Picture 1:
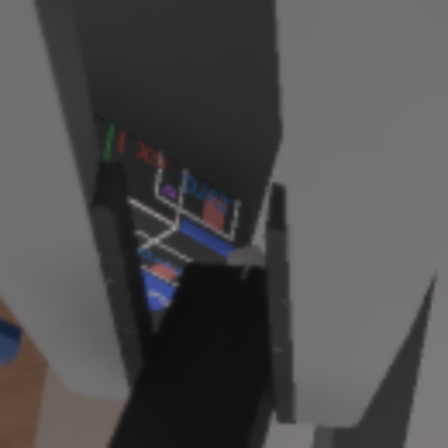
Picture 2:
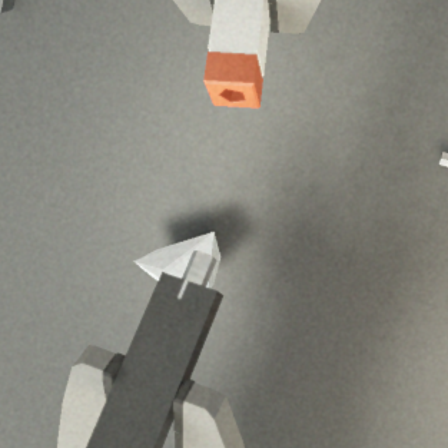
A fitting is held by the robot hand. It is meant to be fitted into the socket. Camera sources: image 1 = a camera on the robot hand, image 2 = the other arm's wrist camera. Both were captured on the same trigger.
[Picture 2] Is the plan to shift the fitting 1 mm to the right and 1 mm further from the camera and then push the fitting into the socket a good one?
No. Tilt the fitting's tail end 15 degrees to the right and 4 degrees nearer to the camera, pivoting on its tip. Twist it 4 degrees clockwise, as seen from its tail end. Then make that move, and push it straight in.

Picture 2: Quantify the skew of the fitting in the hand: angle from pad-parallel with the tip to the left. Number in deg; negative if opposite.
0
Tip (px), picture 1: [250, 267]
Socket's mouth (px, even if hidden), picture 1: [354, 154]
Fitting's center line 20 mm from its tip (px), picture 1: [217, 363]
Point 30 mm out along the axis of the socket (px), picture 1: [235, 253]
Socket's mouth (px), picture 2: [232, 96]
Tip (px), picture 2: [205, 254]
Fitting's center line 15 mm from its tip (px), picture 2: [167, 345]
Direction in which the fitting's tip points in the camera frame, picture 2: [0.33, -0.91, 0.23]
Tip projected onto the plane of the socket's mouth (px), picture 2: [226, 92]
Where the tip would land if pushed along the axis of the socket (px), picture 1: [361, 172]

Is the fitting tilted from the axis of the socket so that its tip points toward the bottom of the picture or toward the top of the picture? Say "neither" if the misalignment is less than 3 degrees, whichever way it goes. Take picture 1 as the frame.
neither

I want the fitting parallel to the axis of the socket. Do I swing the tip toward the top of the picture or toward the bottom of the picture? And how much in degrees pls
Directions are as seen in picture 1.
1 degree down
